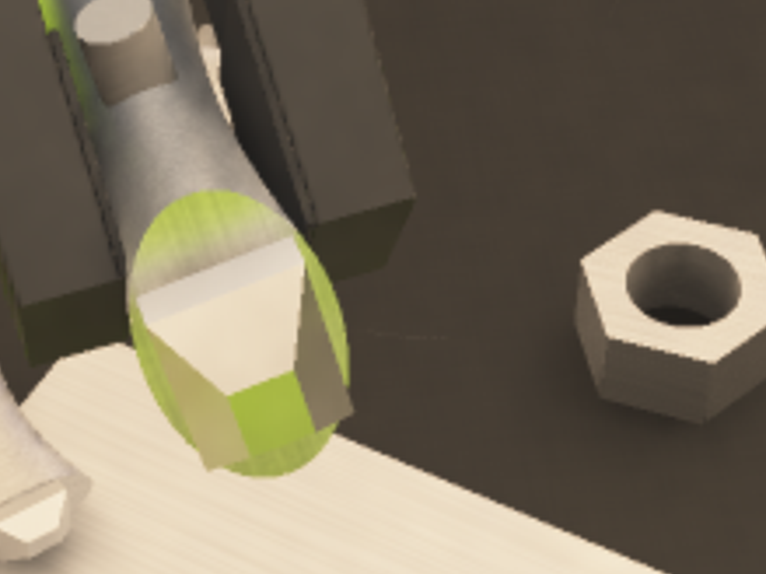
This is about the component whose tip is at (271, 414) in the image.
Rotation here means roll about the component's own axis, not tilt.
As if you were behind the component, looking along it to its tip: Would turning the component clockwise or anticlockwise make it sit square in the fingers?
Anticlockwise
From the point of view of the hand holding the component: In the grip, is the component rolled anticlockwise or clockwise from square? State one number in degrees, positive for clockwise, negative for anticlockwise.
7.9
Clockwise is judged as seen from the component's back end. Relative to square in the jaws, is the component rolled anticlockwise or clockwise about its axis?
Clockwise
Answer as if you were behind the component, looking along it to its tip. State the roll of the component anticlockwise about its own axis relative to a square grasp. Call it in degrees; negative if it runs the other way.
-7.9
